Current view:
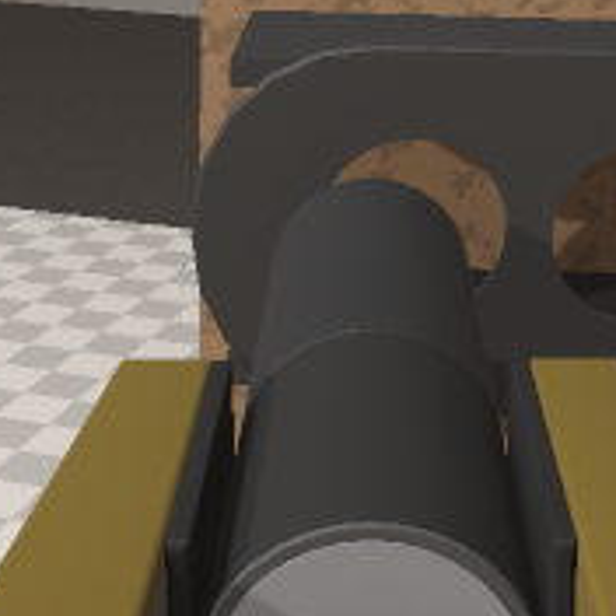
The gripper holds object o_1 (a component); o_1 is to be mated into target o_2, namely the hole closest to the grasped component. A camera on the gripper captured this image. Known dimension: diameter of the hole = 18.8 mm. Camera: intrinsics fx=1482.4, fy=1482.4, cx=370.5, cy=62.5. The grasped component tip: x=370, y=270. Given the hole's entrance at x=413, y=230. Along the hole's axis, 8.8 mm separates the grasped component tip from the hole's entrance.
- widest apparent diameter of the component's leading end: 194 px
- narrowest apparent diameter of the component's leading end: 184 px
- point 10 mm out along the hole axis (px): x=416, y=263
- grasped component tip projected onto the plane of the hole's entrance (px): x=370, y=241
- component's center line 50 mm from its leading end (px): x=370, y=540

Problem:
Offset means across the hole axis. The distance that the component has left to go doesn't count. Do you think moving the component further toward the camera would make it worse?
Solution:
No
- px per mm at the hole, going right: 10.0
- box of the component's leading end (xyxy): [274, 177, 467, 360]
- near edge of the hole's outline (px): x=409, y=139
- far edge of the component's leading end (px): x=375, y=361

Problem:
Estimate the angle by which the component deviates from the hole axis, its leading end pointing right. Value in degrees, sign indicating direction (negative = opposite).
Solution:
0
